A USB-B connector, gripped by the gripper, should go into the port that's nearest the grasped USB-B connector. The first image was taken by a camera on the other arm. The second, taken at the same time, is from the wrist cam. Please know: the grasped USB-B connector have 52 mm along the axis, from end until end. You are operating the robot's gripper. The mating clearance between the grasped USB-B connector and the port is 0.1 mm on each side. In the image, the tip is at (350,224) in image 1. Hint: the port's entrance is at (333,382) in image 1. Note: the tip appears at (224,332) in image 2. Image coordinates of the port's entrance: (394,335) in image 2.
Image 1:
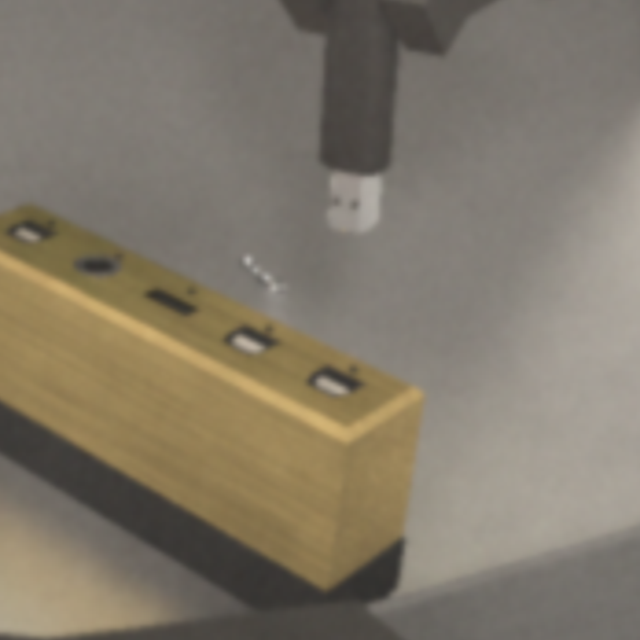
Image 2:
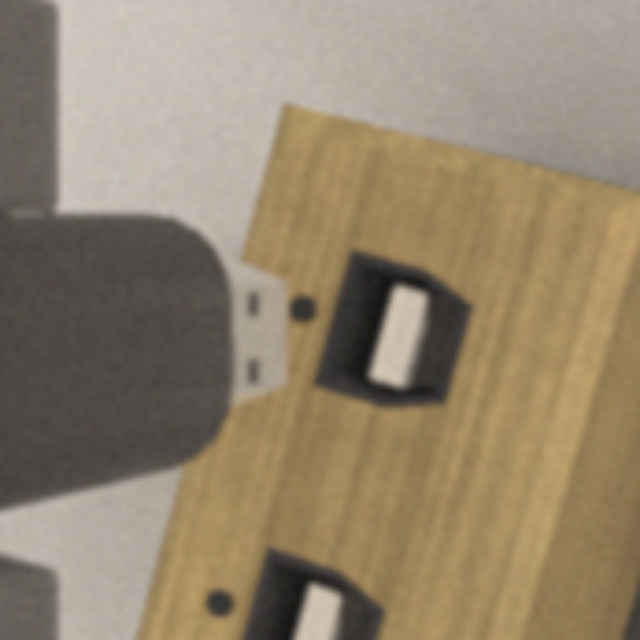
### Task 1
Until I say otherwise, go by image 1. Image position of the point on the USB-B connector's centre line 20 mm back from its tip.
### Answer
(357,123)
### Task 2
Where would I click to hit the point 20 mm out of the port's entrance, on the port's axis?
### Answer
(345,289)
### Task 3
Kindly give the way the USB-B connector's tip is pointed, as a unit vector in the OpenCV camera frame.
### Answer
[-0.05, 0.94, 0.33]
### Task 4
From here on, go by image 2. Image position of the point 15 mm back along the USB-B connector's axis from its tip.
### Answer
(120,344)
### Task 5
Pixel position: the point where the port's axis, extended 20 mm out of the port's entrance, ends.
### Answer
(293,329)
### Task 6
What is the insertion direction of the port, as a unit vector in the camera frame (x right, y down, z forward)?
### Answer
[0.52, 0.05, 0.85]
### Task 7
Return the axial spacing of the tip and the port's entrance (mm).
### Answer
33.7
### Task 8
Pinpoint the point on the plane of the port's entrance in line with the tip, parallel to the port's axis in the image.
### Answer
(406,342)
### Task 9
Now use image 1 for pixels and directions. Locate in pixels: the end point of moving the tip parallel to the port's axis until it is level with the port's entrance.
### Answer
(329,383)
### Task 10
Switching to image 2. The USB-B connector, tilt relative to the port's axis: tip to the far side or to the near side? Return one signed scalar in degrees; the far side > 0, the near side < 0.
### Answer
+0.9
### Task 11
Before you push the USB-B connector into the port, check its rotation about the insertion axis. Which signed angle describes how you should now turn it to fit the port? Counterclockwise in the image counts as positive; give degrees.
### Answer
-15.2°
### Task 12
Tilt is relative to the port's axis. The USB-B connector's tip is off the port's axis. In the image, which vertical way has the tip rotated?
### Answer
Up
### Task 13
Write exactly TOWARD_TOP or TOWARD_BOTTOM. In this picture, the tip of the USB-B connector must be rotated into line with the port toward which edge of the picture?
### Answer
TOWARD_BOTTOM
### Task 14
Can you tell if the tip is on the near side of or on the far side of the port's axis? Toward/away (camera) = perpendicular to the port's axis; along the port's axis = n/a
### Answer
near side
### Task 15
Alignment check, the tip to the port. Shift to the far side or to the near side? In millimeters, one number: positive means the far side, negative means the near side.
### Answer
+0.8
